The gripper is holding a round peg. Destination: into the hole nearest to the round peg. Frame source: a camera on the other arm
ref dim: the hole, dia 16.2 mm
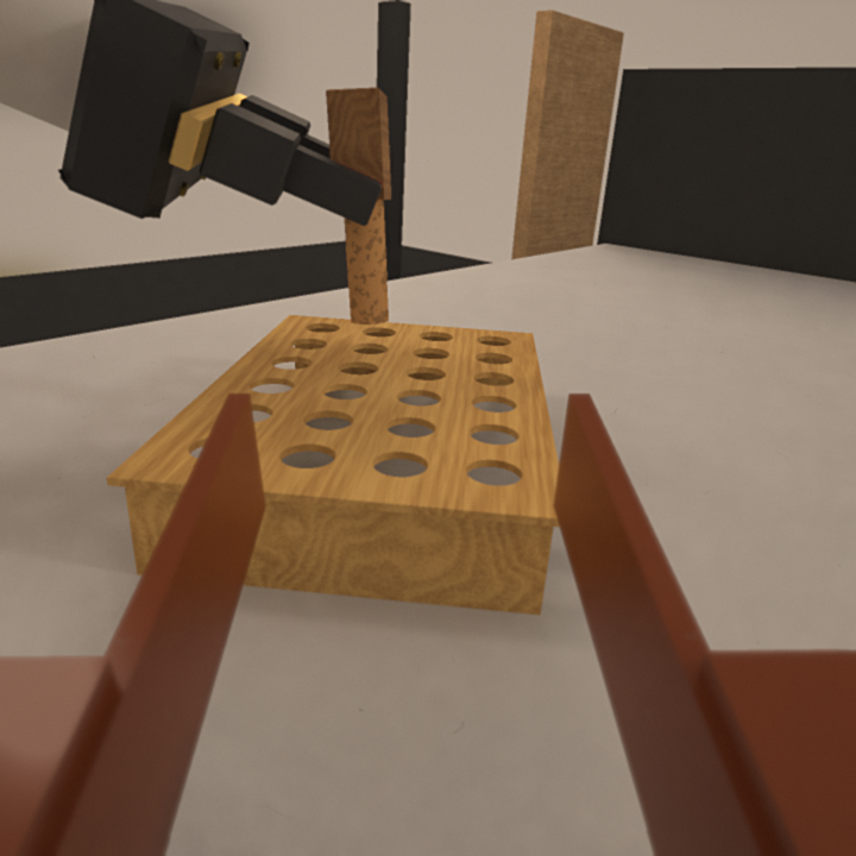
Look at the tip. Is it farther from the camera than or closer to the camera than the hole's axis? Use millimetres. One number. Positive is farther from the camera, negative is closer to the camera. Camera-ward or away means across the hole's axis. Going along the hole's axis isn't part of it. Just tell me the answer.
-2

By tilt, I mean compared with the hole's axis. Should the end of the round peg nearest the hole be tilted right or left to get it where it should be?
left

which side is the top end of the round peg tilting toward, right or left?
left

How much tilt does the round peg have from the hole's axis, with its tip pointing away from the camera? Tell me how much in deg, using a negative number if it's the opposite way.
-6

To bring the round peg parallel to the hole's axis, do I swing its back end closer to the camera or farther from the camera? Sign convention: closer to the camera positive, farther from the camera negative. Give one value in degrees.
+6

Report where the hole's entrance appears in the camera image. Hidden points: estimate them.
(358, 368)

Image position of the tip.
(369, 321)

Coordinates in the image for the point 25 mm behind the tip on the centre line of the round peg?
(366, 254)

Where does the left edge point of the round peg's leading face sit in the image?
(350, 321)

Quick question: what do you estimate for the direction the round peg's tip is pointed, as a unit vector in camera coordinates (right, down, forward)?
[0.03, 0.95, 0.31]

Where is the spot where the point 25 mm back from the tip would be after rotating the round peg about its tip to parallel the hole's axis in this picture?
(371, 255)

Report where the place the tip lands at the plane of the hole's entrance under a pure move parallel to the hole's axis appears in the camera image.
(368, 369)

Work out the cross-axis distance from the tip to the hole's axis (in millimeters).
4
